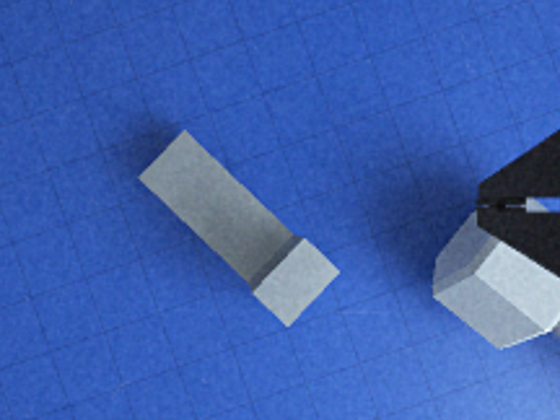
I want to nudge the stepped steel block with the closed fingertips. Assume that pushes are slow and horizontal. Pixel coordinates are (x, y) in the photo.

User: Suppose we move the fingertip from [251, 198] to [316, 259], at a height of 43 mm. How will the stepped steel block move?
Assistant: It slides, and turns clockwise by about 15° (seen from above).
